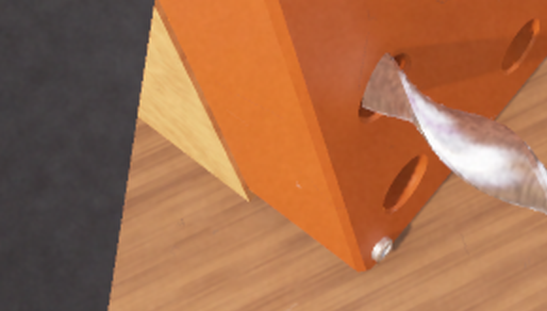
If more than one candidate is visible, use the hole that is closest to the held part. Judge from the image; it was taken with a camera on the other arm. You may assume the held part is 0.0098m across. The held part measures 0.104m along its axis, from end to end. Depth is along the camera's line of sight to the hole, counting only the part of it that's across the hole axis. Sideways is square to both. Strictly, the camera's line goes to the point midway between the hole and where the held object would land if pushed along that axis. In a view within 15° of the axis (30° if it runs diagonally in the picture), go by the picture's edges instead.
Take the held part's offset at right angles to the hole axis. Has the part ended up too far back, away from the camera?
No
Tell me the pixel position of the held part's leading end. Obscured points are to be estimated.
(375, 80)
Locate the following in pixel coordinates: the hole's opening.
(385, 88)
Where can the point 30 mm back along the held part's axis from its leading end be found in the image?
(542, 191)
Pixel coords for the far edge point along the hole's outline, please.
(396, 96)
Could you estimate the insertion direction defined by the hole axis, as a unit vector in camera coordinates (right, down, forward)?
[-0.78, -0.48, 0.40]
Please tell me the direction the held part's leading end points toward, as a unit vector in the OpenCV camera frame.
[-0.79, -0.48, 0.40]
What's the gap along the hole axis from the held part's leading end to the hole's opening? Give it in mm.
0.5 mm
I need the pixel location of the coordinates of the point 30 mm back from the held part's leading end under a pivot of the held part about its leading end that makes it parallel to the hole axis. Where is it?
(542, 192)
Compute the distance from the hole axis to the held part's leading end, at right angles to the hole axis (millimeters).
6.2 mm
